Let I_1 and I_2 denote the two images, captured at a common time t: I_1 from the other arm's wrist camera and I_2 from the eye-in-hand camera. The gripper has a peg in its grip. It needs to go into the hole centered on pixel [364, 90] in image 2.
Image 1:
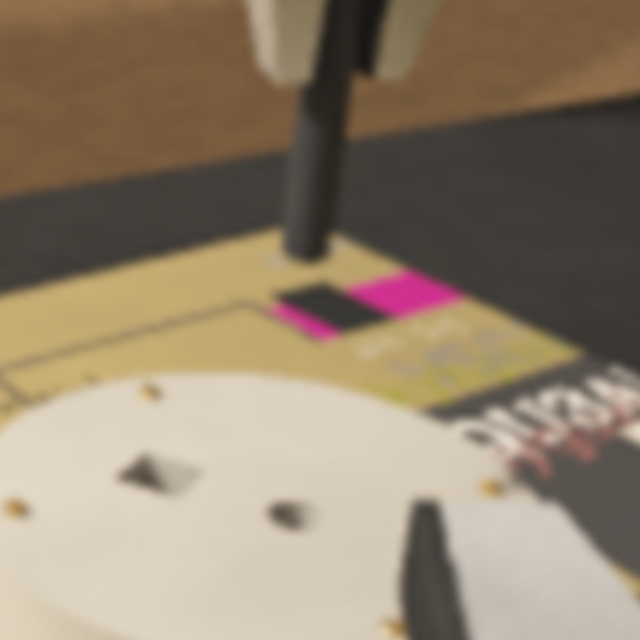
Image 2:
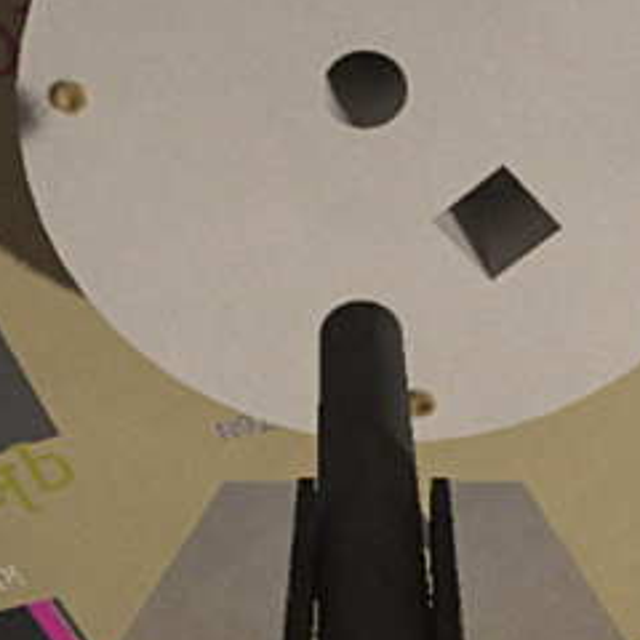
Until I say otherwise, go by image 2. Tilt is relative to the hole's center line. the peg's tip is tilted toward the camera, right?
no
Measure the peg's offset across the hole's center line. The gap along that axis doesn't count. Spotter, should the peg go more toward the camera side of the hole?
Yes
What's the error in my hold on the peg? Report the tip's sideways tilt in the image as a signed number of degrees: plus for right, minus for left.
-2°
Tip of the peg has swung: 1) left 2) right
1
